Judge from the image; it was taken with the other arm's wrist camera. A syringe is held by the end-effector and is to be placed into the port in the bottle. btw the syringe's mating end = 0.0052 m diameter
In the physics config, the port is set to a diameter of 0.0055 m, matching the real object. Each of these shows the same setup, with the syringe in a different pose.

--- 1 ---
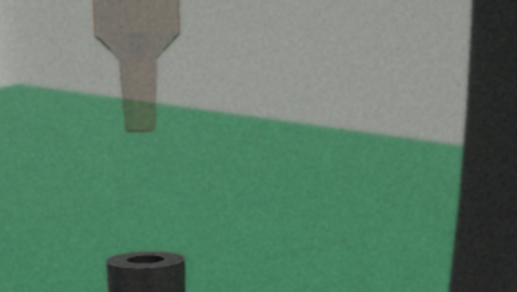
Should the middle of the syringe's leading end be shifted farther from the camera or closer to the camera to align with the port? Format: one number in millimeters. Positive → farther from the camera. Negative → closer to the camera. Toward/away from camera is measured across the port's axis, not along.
0
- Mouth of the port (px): [145, 259]
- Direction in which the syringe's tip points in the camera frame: [0.03, 0.96, 0.29]

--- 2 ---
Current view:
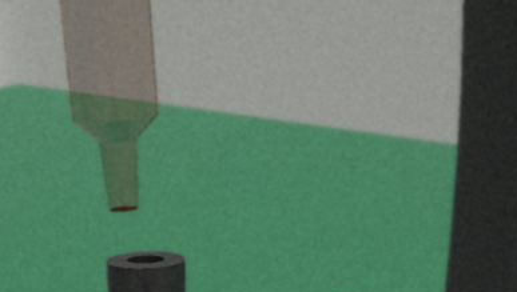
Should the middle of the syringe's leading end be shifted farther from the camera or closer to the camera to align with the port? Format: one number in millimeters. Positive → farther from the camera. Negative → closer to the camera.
2
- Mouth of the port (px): [145, 259]
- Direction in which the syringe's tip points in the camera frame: [0.07, 0.94, 0.35]

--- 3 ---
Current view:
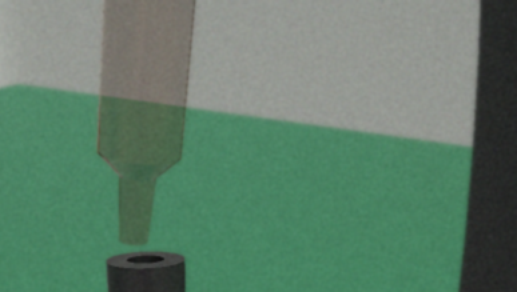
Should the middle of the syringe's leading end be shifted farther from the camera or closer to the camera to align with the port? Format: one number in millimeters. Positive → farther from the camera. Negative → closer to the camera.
1
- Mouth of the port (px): [145, 259]
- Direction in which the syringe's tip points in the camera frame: [-0.08, 0.91, 0.42]

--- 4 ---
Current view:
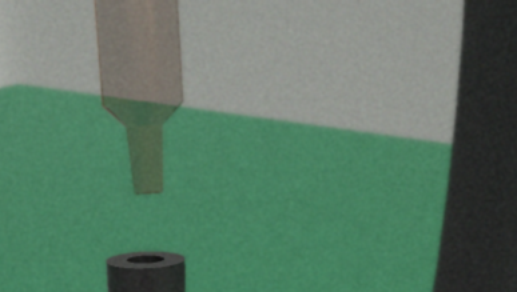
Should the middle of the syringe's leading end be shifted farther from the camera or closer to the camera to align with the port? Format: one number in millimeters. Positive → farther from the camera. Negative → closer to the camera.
-2
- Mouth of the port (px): [145, 259]
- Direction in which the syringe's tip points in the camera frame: [0.06, 0.98, 0.21]
